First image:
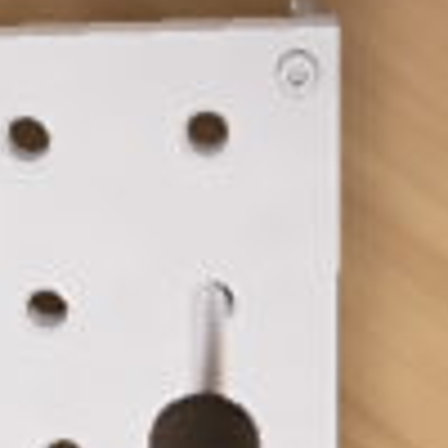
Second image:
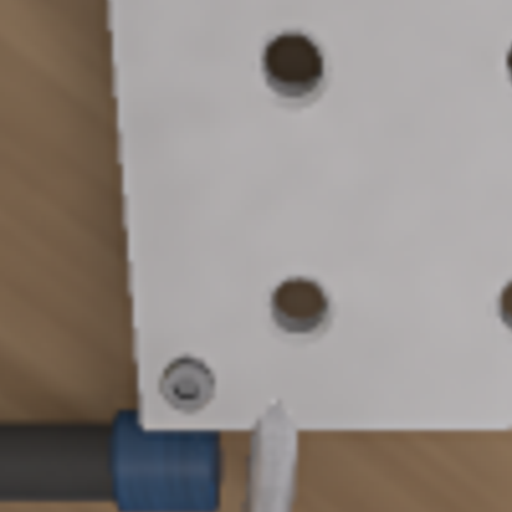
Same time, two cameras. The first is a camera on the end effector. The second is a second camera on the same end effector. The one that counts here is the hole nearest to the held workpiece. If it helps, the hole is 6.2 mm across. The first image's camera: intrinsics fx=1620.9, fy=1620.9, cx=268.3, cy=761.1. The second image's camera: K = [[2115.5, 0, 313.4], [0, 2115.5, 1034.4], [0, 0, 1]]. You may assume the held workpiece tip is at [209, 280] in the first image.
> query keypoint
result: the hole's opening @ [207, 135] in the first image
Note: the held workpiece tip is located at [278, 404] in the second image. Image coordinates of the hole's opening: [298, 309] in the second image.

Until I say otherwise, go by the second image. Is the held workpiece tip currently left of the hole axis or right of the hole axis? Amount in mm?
Left, 0.7 mm

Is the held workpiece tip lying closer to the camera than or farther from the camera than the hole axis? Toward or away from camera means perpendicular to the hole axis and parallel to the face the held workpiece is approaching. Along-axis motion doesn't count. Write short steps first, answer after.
The second image: leading end at [278, 404], hole at [298, 309]
The first image: leading end at [209, 280], hole at [207, 135]
Let g be the gap along the axis, d the offset away from the second image's camera, and s the offset to the right in the second image
s ≈ -0.7 mm
In the second image it looks 8.6 mm out along the axis: 0.37 g + 0.93 d = 8.6
In the first image it looks 16.4 mm out along the axis: 0.33 g - 0.94 d - 0.11 s = 16.4
Solving: g = 35.5 mm, d = -4.9 mm
Final answer: Closer
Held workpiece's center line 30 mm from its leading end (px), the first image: [206, 395]
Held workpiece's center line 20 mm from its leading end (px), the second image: [268, 503]
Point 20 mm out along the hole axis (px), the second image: [288, 386]
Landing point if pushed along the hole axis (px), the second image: [297, 262]
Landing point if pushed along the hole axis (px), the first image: [208, 172]
